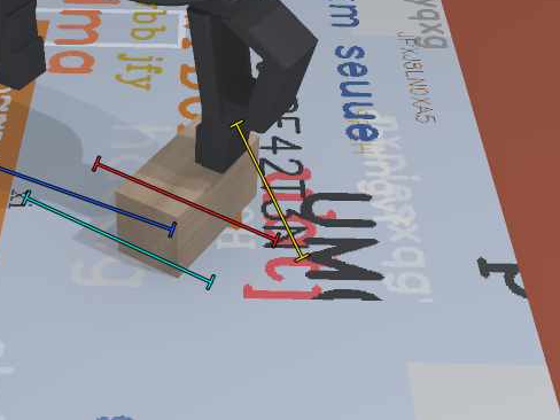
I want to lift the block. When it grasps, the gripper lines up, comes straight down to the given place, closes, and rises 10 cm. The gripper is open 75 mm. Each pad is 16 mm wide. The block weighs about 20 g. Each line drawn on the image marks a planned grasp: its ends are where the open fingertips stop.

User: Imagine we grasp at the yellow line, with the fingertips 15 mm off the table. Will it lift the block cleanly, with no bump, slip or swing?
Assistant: No.
